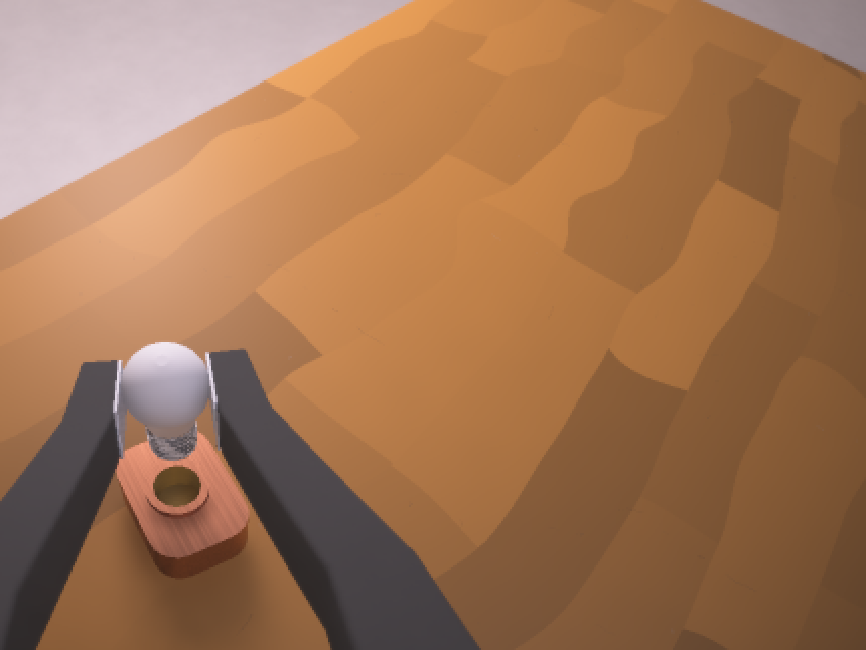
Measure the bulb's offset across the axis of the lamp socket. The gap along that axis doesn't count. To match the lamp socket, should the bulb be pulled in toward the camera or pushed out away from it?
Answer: Pushed out
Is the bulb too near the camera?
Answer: Yes
